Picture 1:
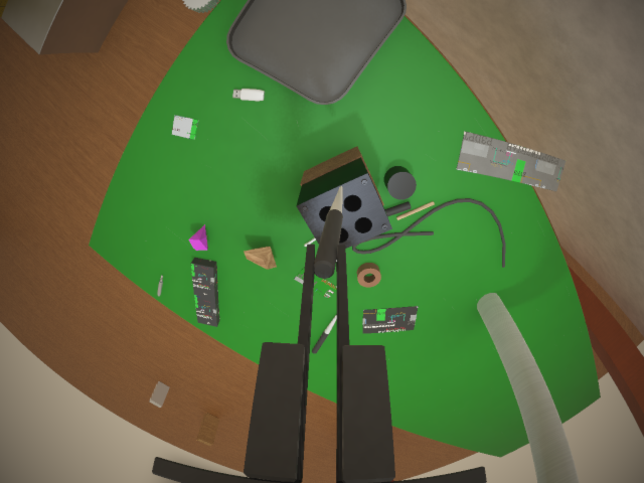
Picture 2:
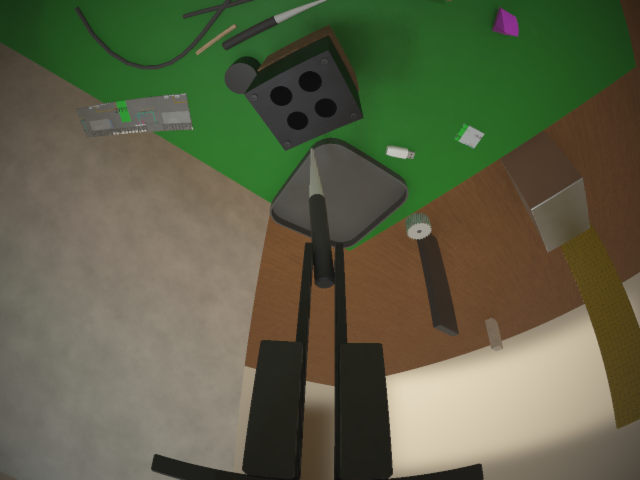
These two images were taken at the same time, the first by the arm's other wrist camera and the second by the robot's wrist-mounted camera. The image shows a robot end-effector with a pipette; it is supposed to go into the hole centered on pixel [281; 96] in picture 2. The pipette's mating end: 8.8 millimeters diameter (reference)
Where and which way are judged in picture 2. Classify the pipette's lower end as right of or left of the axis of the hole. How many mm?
Right, 28.5 mm
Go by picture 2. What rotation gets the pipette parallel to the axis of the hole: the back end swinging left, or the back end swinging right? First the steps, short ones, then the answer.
Tip at (311, 149)
50 mm back along its center line: (316, 195)
If it were straight, that would be at (307, 195)
The difference has a component of 8.4 px right
At about 1.67 px/mm, that's 8.4 / 1.67 = 5.0 mm
Its back end leans asin(5.0 / 50) = 6° that way, so its tip points left
=> Left
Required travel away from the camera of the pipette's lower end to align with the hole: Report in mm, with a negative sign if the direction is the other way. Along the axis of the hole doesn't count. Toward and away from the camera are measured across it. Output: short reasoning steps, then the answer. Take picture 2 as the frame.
Picture 2: tip at (311, 149), hole at (281, 96)
Picture 1: tip at (341, 187), hole at (363, 225)
Let g be the gap along the axis, d the offset away from picture 2's camera, and s the offset to the right in picture 2
s ≈ 28.5 mm
In picture 2 it looks 29.2 mm out along the axis: 0.41 g + 0.9 d - 0.15 s = 29.2
In picture 1 it looks -32.5 mm out along the axis: 0.46 g - 0.79 d - 0.41 s = -32.5
Solving: g = 10.5 mm, d = 32.4 mm
=> -32.4
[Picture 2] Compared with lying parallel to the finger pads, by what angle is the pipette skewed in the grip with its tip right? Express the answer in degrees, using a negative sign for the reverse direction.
-6
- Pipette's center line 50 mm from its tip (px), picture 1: (335, 213)
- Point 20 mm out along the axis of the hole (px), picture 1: (365, 236)
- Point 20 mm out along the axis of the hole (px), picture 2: (276, 108)
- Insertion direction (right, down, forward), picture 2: [0.03, -0.78, 0.63]
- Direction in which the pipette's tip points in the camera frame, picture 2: [-0.07, -0.77, 0.63]
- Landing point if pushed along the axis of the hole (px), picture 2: (312, 141)
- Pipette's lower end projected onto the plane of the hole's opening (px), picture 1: (340, 182)
